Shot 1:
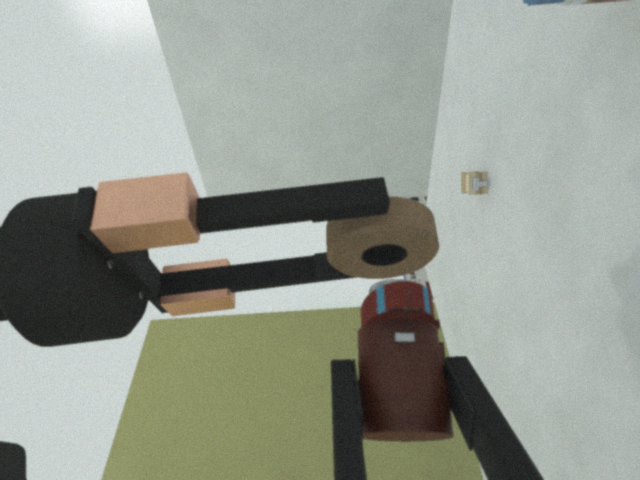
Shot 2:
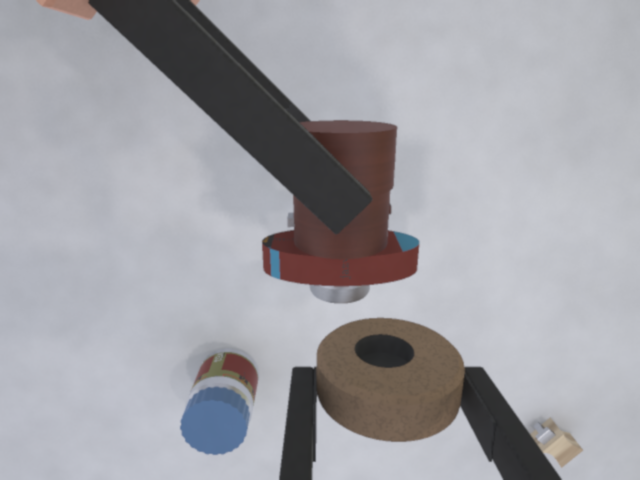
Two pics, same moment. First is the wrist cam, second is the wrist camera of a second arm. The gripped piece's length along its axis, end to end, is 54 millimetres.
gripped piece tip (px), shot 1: (393, 289)
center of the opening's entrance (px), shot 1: (384, 255)
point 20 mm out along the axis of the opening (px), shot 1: (388, 296)
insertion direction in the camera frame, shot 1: [-0.02, -0.87, 0.50]
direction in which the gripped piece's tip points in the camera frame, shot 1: [0.02, -0.87, 0.50]
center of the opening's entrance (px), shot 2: (384, 349)
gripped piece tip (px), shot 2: (339, 289)
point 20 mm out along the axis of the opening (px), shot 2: (387, 299)
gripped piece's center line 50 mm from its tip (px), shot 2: (342, 140)
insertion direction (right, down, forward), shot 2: [0.00, 0.95, 0.33]
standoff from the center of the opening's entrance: 23.8 mm
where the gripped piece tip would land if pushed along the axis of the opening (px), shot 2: (338, 349)
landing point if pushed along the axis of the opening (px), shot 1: (388, 237)
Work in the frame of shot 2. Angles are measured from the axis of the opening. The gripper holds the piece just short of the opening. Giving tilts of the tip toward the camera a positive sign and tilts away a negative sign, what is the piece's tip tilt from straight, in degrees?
-2.1°
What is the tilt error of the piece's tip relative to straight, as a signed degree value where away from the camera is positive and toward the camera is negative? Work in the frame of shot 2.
+2.1°
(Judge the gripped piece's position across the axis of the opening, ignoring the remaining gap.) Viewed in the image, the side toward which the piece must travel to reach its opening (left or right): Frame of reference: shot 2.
Right
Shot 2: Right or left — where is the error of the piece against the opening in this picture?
Left
